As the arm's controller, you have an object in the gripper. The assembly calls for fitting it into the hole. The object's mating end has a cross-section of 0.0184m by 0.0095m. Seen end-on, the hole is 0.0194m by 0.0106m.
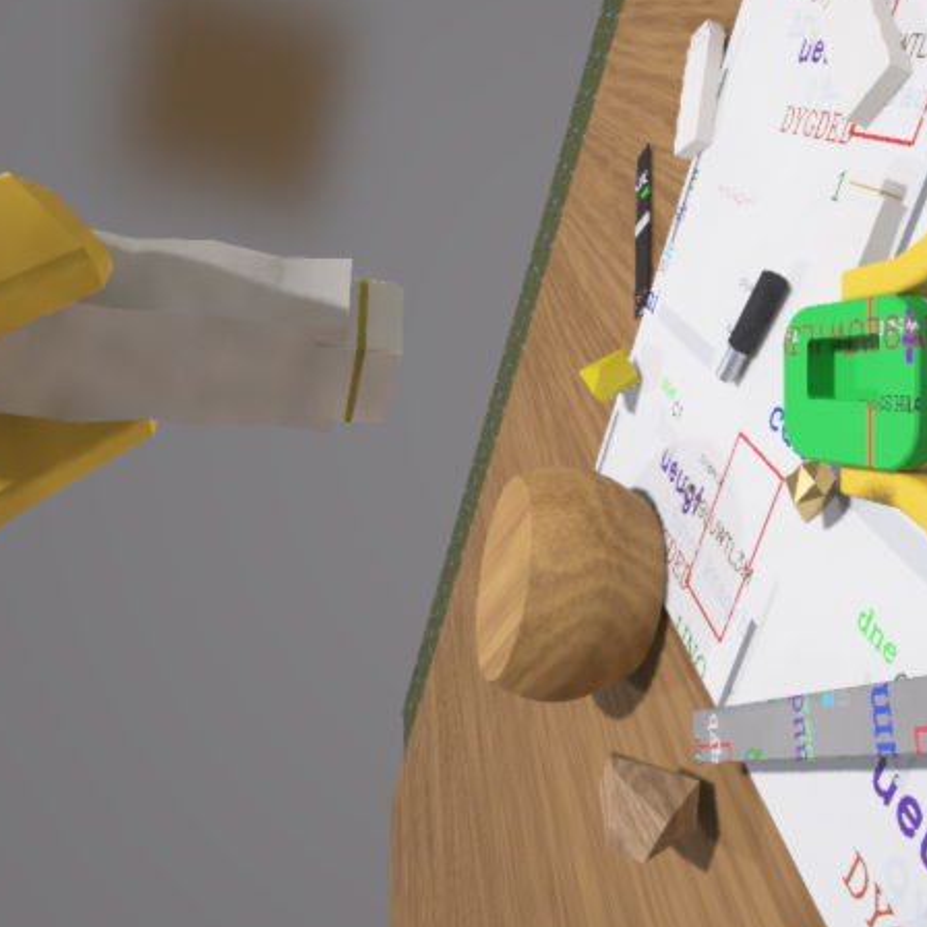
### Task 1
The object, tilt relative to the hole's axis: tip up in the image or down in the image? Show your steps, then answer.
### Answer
Tip at (393, 357)
30 mm back along its center line: (92, 332)
If it were straight, that would be at (91, 353)
The difference has a component of 20.6 px up in the image
At about 9.43 px/mm, that's 20.6 / 9.43 = 2.2 mm
Its back end leans asin(2.2 / 30) = 4° that way, so its tip points down in the image
=> down
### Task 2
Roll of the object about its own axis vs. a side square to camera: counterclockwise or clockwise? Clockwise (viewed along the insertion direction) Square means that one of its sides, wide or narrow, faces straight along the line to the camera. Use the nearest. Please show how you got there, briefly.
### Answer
Across its tip, its midline runs from (392, 389) to (393, 326)
Square to the camera, that would run from (390, 394) to (396, 320)
So it's rolled about 31° counterclockwise
=> counterclockwise
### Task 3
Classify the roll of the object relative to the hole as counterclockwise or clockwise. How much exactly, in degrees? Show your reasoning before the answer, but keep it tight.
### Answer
Across its tip, its midline runs from (392, 389) to (393, 326)
Matched to the hole, that would run from (390, 394) to (396, 320)
So it's rolled about 28° counterclockwise
=> counterclockwise, 28 degrees
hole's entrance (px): (841, 368)
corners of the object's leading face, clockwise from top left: (403, 286), (402, 353), (383, 421), (385, 360)
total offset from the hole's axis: 1.8 mm
